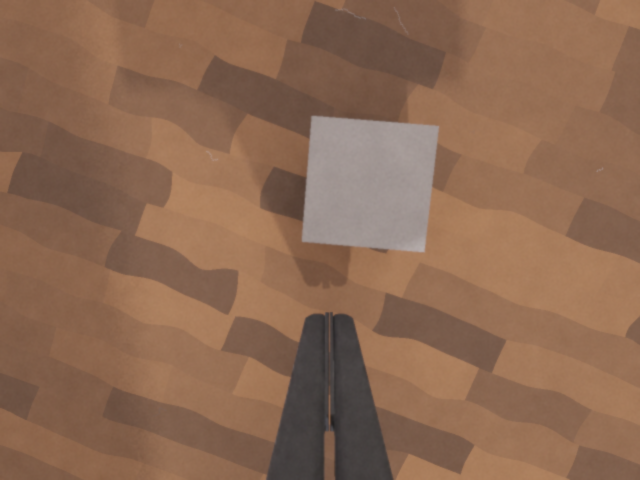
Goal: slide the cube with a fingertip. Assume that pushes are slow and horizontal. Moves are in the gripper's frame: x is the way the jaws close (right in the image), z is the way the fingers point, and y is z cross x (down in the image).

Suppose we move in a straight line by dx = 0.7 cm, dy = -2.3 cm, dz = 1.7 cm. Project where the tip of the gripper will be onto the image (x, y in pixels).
(352, 226)

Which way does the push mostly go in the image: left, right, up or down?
up

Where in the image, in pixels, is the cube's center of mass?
(362, 188)

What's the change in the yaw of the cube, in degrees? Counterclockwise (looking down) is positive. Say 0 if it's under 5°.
0
